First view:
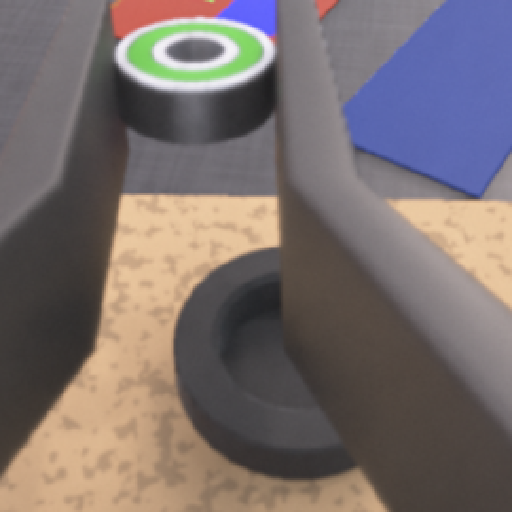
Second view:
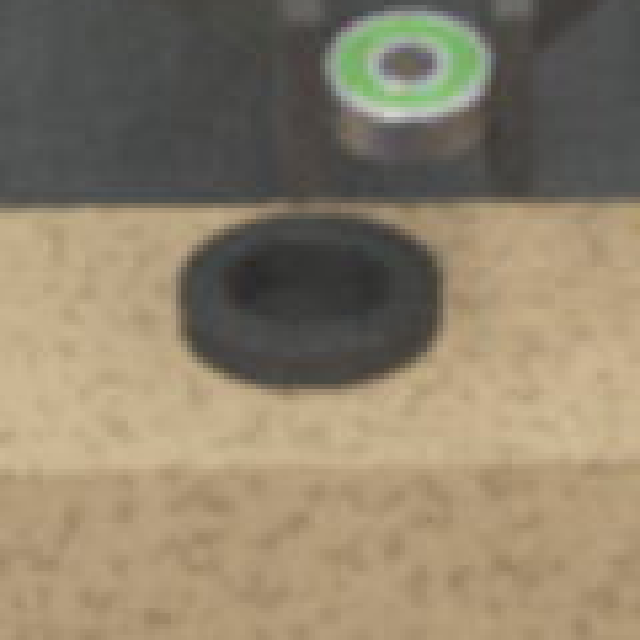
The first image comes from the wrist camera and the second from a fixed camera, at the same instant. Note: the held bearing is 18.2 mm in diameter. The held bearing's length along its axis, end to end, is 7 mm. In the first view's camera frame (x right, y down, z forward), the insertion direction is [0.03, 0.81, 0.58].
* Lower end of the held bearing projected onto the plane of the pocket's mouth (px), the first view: x=207, y=266
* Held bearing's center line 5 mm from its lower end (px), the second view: x=409, y=75
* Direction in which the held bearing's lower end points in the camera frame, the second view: [-0.03, 0.73, 0.68]
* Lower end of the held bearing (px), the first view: x=196, y=102
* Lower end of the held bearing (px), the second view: x=410, y=111
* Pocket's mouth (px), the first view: x=294, y=335
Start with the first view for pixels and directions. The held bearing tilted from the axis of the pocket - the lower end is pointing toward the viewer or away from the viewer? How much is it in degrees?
Toward, 9 deg
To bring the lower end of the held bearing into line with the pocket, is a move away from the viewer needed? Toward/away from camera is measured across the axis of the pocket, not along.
No
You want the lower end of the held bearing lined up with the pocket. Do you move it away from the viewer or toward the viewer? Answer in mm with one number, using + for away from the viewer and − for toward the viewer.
-11.2
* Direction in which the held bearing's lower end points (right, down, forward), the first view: [0.01, 0.89, 0.45]
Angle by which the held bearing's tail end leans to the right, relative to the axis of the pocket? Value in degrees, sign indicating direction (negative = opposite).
1
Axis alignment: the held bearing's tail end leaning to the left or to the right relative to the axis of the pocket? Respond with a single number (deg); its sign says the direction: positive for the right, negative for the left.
1
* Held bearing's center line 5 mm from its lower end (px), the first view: x=195, y=64
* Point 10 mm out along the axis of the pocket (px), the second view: x=307, y=202
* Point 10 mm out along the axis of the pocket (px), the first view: x=296, y=281
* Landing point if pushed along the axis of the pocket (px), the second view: x=412, y=325
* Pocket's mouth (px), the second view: x=309, y=276
